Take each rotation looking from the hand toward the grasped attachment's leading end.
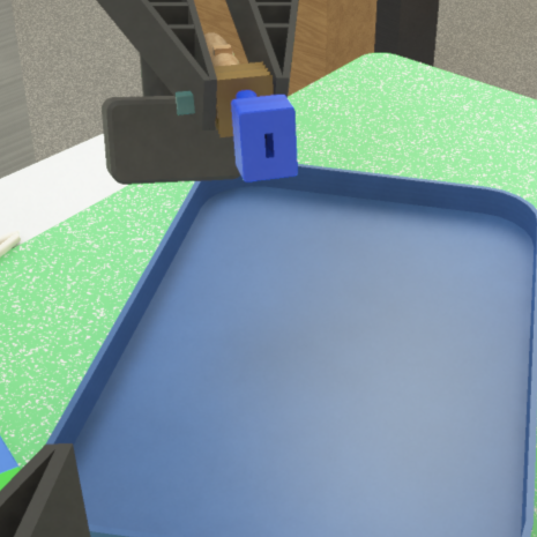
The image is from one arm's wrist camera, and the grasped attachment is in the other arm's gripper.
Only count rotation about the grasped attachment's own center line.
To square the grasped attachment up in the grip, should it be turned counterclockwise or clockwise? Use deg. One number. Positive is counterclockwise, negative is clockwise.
4
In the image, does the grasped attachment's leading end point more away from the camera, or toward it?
Toward
